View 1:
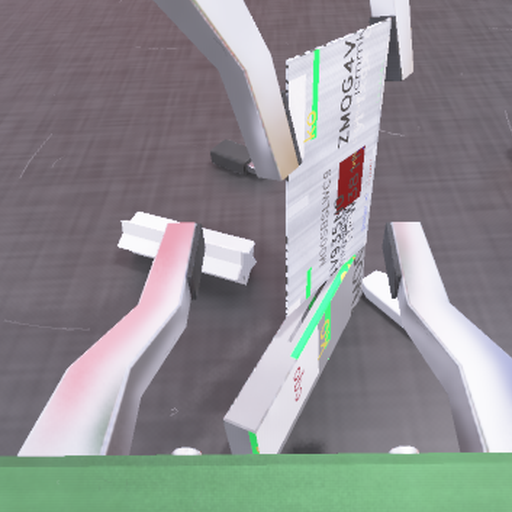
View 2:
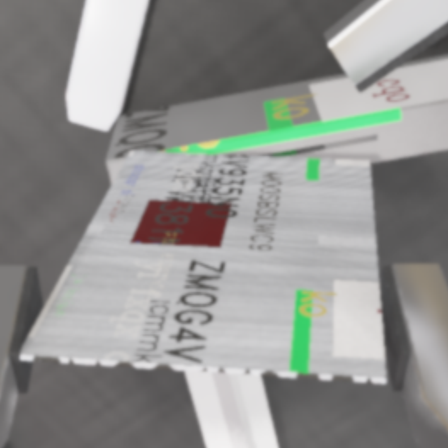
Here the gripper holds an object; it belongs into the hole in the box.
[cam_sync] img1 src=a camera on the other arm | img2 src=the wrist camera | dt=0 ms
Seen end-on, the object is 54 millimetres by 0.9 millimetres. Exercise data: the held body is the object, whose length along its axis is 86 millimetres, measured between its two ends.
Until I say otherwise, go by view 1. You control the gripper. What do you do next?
Swing the object's back end 3 deg left and 7 deg towards the camera, pivoting on its tip. Turn it 10 deg counterclockwise, as seen from its back end. Shift the object 4 mm left and 1 mm towards the camera. Then slide it straight in.
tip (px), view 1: (329, 277)
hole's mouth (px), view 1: (319, 289)
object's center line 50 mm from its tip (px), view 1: (337, 155)
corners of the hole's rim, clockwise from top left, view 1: (343, 246), (346, 247), (292, 340), (288, 339)
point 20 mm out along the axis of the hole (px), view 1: (319, 251)
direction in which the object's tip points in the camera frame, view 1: [-0.02, 0.78, 0.62]
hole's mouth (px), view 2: (260, 158)
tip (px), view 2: (248, 157)
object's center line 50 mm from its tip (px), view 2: (225, 257)
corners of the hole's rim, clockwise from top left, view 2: (148, 175), (373, 135), (373, 140), (150, 180)
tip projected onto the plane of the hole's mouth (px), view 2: (247, 148)
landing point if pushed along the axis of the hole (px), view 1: (329, 287)
